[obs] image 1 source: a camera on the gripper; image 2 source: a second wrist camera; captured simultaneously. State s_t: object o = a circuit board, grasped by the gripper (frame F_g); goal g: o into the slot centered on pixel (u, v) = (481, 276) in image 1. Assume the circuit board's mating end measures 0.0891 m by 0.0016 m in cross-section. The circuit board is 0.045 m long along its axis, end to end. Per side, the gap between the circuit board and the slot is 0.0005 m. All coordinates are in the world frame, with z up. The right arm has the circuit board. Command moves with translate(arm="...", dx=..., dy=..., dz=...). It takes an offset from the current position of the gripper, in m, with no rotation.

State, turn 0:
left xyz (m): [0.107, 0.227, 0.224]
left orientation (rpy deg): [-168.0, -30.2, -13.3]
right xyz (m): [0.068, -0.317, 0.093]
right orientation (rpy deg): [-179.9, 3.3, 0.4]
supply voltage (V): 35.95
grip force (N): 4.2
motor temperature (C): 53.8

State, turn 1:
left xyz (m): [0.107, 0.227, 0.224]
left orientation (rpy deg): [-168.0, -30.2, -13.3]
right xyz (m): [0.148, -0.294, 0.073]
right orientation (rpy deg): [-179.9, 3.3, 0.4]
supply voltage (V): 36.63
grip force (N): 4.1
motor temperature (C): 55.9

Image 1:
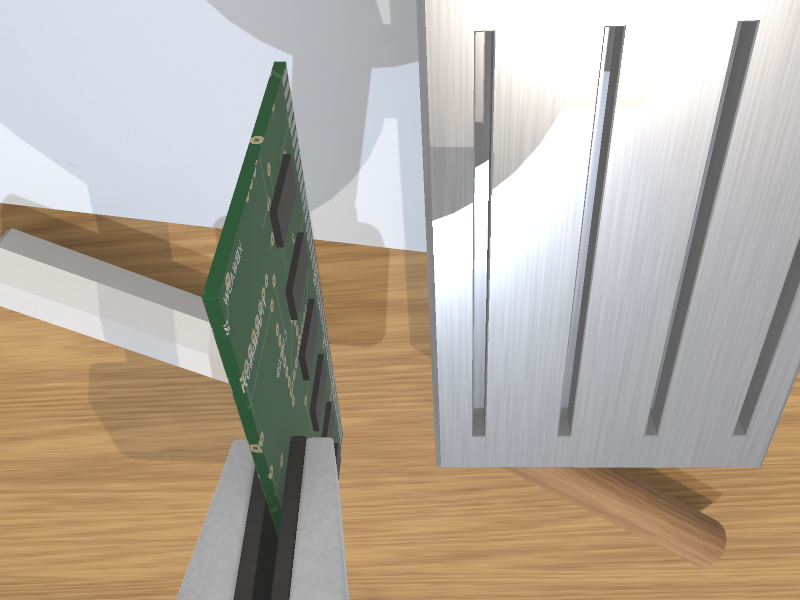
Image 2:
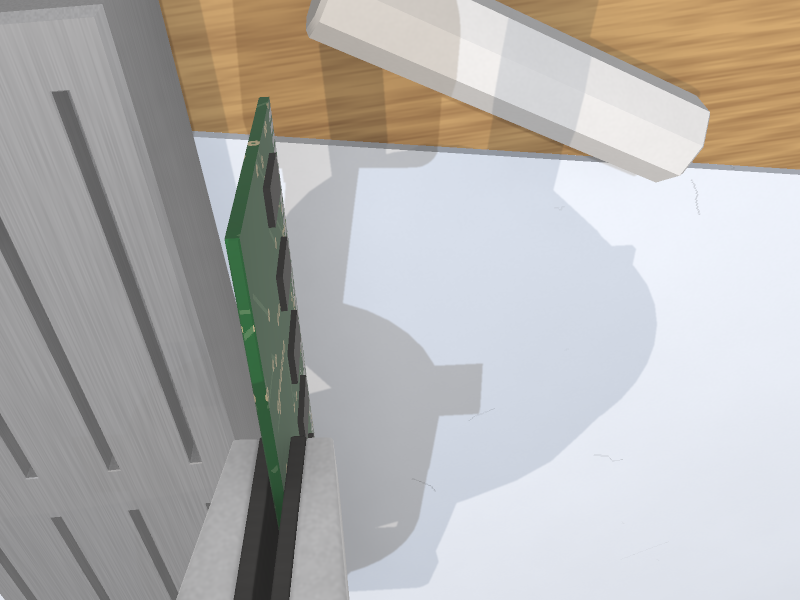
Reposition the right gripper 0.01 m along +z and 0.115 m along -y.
translate(arm="right", dx=0.000, dy=-0.115, dz=0.010)
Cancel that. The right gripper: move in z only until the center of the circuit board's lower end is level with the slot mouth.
translate(arm="right", dx=0.000, dy=0.000, dz=-0.006)
